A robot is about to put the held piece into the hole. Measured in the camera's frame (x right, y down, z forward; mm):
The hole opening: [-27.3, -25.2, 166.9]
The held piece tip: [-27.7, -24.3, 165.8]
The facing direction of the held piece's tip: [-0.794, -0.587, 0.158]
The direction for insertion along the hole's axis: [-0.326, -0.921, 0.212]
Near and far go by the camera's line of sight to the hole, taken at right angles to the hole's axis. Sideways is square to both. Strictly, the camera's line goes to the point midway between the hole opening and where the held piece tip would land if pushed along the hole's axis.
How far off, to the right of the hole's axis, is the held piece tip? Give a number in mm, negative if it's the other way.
-0.8
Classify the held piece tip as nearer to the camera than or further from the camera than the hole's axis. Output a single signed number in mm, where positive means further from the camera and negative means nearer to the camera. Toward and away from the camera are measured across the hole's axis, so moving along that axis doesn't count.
-0.9
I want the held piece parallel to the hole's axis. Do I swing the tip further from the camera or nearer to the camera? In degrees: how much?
Nearer, 3.0°
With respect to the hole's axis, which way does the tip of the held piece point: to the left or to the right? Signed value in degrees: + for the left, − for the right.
33.4
